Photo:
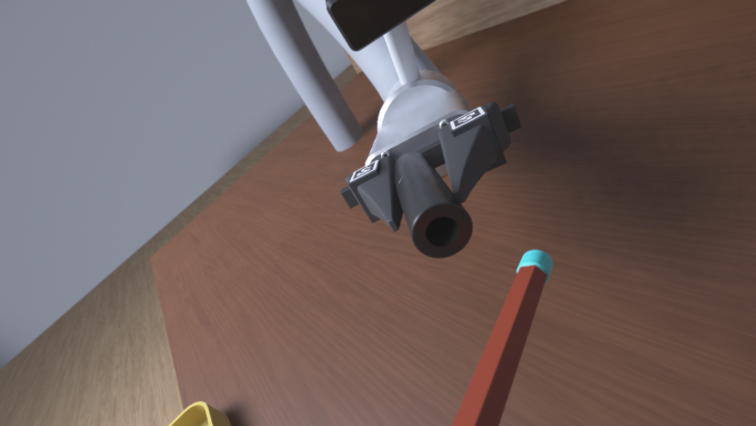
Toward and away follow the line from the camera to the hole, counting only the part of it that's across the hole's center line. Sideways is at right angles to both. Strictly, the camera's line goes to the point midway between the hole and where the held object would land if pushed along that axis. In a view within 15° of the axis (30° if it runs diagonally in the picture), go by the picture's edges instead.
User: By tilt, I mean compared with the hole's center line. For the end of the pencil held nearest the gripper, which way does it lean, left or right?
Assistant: left
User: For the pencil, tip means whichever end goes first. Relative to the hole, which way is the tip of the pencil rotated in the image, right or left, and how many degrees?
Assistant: Right, 30.8 degrees
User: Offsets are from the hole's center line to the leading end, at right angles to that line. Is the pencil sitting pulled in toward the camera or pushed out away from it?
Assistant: Pushed out away from the camera, 29 mm.
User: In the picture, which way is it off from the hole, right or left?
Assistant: right
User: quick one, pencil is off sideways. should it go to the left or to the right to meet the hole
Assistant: to the left
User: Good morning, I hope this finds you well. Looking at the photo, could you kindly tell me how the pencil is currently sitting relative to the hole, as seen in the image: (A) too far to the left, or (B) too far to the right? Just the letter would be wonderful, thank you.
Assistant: B
